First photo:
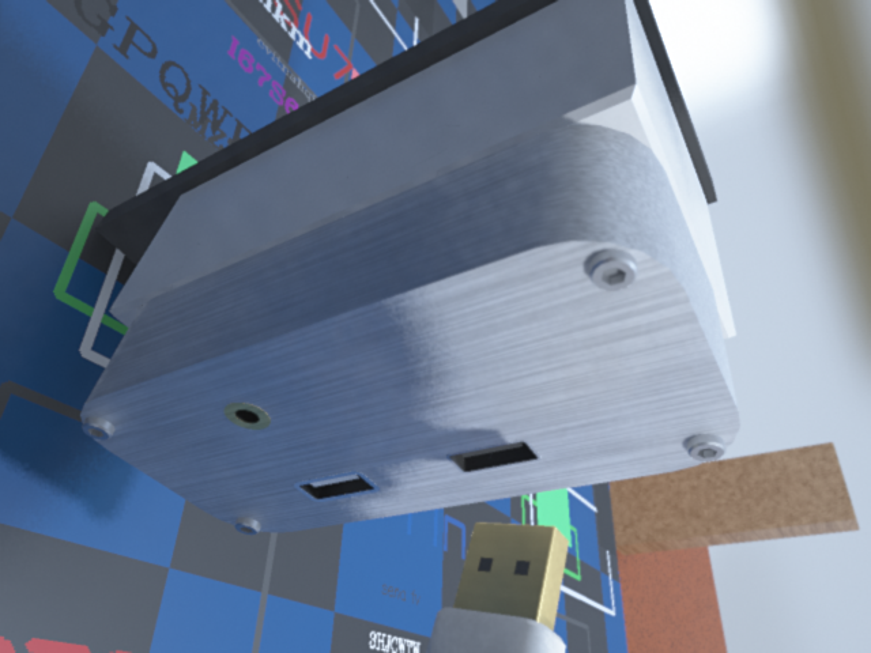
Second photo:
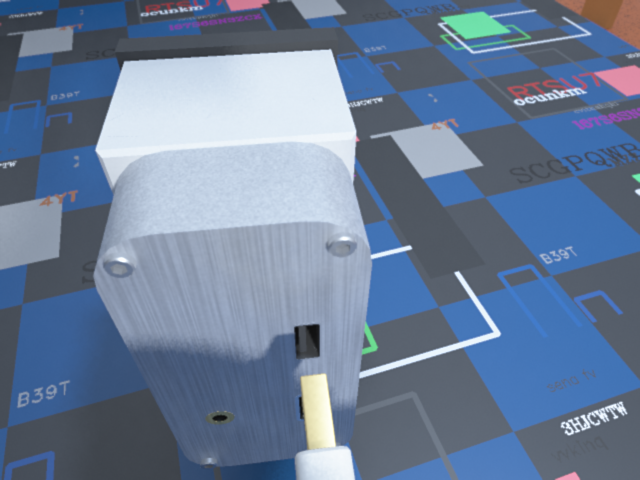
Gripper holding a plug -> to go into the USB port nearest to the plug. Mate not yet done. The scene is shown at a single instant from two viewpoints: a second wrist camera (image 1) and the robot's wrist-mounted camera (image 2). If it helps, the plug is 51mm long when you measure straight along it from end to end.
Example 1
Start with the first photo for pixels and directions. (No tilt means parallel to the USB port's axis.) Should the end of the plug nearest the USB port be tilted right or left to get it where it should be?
left

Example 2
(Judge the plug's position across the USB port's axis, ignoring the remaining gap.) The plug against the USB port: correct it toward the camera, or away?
away

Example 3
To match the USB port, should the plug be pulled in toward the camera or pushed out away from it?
Pushed out

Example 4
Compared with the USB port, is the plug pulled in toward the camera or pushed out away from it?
Pulled in

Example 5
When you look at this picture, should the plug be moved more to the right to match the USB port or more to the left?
left

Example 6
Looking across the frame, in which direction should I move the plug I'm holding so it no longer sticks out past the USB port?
To the left.

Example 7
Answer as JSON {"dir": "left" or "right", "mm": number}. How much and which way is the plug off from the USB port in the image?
{"dir": "right", "mm": 4.5}

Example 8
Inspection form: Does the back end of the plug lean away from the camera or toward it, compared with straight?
The back end leans 5.2° away from the camera.

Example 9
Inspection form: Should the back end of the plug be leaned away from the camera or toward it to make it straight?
The back end should be leaned 5.2° toward the camera.

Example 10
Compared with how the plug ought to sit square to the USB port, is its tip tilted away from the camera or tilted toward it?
Toward it
